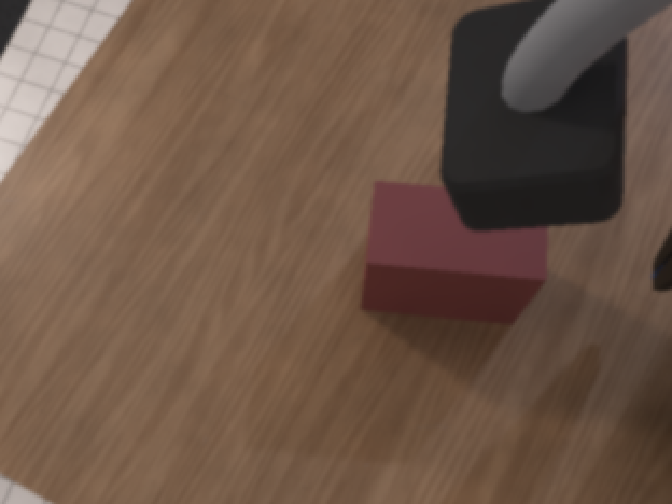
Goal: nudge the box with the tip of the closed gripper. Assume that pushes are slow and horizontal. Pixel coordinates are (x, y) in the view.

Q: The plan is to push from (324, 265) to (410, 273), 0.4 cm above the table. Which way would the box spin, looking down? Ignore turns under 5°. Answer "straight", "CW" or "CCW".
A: straight

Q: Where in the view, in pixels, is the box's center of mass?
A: (448, 257)

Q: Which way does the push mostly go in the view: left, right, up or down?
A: right
